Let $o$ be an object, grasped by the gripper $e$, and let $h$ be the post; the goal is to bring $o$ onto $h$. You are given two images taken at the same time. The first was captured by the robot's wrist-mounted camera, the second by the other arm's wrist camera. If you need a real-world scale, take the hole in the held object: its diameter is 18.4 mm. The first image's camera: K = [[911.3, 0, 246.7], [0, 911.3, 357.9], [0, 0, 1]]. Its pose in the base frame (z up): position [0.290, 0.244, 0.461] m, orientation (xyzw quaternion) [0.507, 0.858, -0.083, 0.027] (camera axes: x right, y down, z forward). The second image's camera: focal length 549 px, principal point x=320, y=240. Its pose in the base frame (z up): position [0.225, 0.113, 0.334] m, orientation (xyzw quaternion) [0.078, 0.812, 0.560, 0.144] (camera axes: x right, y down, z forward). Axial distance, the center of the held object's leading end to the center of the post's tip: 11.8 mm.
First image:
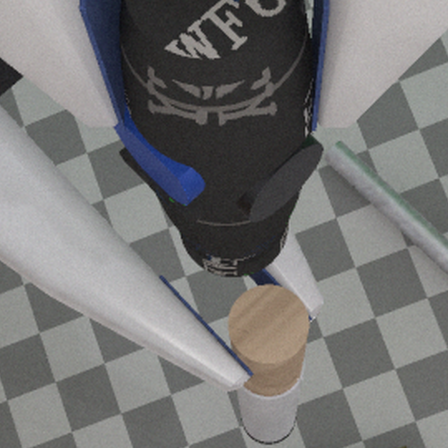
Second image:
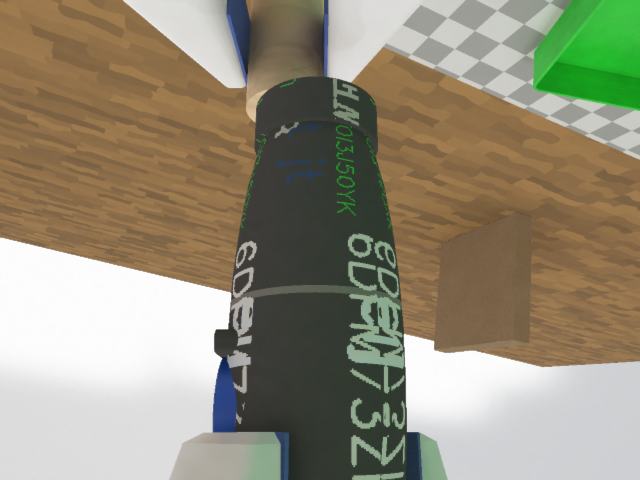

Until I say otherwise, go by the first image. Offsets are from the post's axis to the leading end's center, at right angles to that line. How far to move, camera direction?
18 mm toward the camera.
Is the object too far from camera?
Yes
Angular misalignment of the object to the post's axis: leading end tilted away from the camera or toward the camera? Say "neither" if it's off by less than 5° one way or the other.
neither
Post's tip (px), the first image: x=268, y=323
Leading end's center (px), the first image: x=234, y=225
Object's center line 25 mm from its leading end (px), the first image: x=228, y=176
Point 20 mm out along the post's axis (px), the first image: x=268, y=298
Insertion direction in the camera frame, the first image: [0.02, 0.21, 0.98]
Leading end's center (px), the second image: x=316, y=112
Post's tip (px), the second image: x=285, y=110
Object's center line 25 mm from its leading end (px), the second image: x=316, y=236
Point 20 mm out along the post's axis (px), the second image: x=283, y=191
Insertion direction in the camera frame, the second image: [0.00, -0.94, 0.33]
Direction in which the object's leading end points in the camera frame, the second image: [0.00, -0.94, 0.33]
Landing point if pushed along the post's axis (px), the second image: x=316, y=60
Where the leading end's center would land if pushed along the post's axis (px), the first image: x=236, y=244
